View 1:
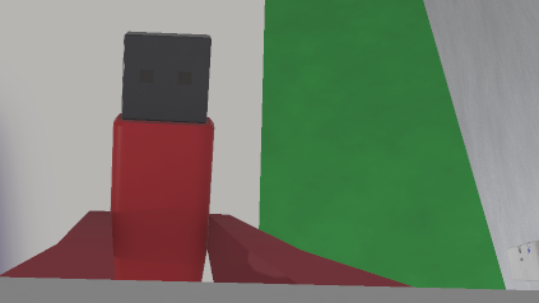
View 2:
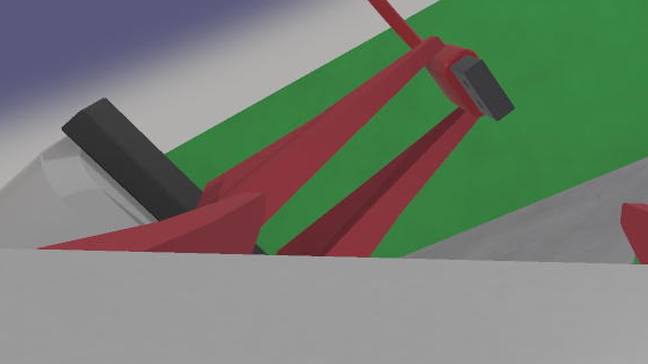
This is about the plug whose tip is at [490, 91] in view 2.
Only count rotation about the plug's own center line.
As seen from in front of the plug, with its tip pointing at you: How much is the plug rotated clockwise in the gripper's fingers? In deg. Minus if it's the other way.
5
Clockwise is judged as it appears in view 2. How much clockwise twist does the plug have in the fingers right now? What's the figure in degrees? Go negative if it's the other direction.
5
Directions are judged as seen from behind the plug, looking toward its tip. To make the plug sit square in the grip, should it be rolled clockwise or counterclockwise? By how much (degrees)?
5 deg clockwise
